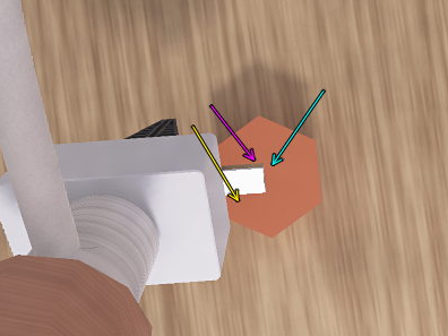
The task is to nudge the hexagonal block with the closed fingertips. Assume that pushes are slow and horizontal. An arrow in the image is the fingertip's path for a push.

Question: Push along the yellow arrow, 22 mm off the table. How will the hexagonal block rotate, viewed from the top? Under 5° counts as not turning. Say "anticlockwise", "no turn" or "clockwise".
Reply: anticlockwise
